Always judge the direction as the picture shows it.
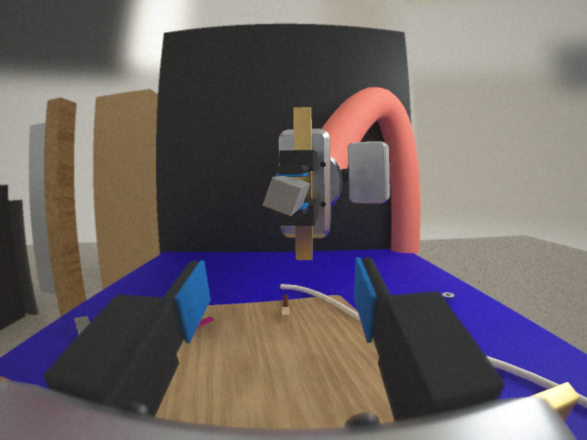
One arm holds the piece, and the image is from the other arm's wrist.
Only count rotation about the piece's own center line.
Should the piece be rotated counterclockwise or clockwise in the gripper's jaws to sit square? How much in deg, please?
counterclockwise, 20°
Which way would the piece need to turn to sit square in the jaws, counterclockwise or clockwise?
counterclockwise
